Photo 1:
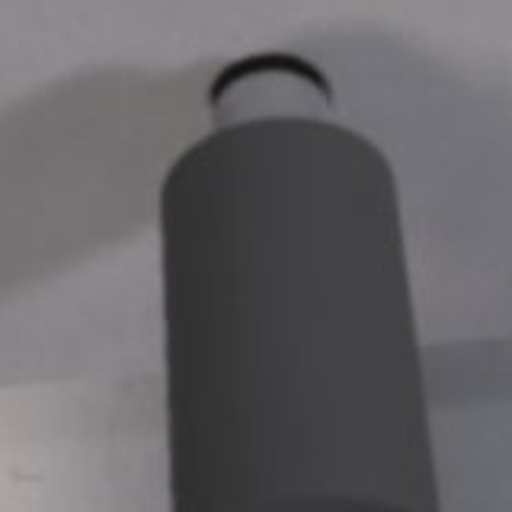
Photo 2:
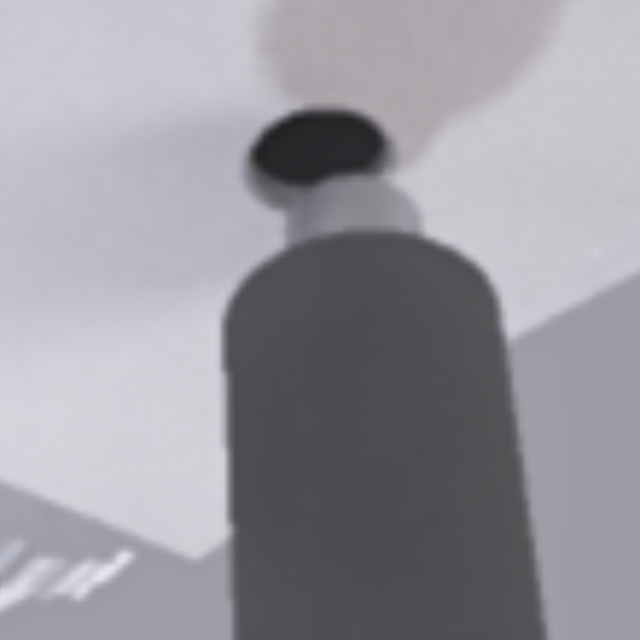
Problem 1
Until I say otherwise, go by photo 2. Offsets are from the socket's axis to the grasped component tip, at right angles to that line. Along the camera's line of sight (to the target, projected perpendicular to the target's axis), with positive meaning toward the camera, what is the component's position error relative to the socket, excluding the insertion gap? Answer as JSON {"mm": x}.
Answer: {"mm": -2.0}

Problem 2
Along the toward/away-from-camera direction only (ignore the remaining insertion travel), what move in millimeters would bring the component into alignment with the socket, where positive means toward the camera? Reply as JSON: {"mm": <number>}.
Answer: {"mm": 2.0}

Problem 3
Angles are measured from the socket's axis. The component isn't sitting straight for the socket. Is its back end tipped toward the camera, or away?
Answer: Toward

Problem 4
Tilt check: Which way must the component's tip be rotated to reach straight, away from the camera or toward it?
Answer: The tip must be rotated 2° toward the camera.

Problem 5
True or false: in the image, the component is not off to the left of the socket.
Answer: True

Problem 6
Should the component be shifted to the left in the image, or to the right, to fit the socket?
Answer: It should be shifted to the left.

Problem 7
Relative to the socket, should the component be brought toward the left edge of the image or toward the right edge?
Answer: It should be brought toward the left edge.
